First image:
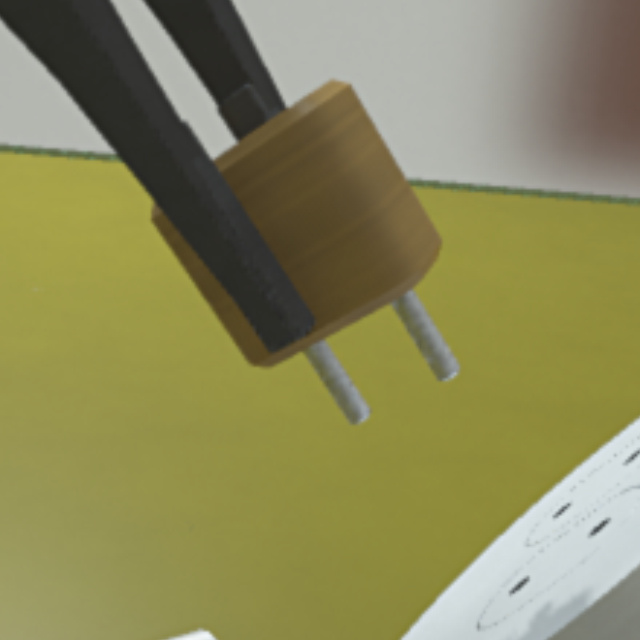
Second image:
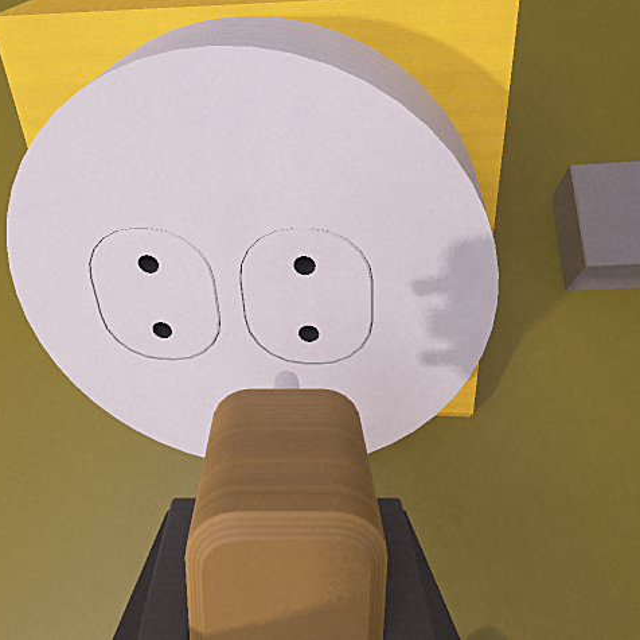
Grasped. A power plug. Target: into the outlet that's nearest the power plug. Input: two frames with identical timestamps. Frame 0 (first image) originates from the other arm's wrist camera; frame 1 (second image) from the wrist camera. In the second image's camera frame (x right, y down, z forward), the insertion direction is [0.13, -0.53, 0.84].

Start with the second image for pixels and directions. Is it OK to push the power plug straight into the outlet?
No. Tilt the power plug's back end 5° to the left and 15° further from the camera, pivoting on its tip. Roll it 3° anticlockwise, as seen from its back end. Shift the power plug 2 mm nearer to the camera. Then slide it straight in.
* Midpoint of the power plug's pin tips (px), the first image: (405,397)
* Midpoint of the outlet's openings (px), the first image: (558,557)
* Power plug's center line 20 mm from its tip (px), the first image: (341,298)
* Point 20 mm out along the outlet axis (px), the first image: (483,472)
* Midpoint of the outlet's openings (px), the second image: (306,300)
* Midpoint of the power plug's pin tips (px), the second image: (286,427)
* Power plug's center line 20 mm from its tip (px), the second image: (286,496)
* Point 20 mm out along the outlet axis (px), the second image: (296,356)
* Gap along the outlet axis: 38 mm
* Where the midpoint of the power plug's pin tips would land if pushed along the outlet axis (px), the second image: (307,306)
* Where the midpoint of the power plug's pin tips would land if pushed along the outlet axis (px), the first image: (551,562)
